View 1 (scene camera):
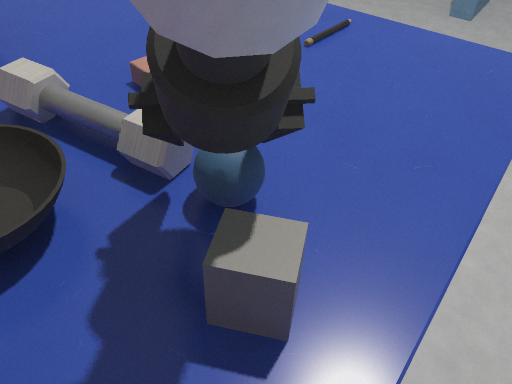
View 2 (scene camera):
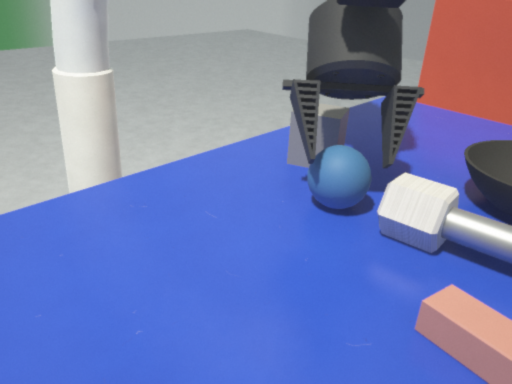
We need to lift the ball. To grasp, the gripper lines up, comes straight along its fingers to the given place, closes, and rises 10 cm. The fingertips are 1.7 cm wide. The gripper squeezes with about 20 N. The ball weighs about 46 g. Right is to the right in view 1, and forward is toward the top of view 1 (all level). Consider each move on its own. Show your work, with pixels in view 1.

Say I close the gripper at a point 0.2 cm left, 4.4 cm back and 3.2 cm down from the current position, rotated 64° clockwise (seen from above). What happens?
Open fingertips: (199, 184) and (236, 231)
Their height above the table: 1.4 cm
Way in: a finger hits the ball at (194, 165).
Answer: A finger hits the ball on the way in.

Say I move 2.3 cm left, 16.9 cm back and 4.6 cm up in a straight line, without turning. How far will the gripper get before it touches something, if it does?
Path of the gripper's tip: (222, 133) to (139, 280)
Height above the table: 4.6 cm to 9.3 cm
Nothing is in the way.
Answer: All the way
